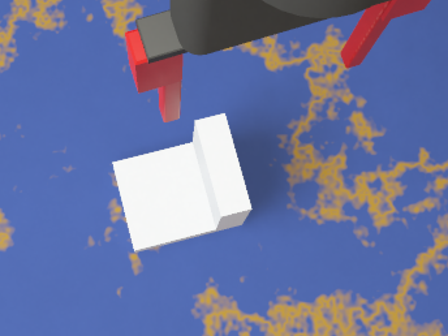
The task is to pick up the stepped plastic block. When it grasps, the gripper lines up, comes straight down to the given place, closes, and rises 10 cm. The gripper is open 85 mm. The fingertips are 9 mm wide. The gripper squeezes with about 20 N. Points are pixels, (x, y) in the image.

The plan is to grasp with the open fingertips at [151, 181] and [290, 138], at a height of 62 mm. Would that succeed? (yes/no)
yes
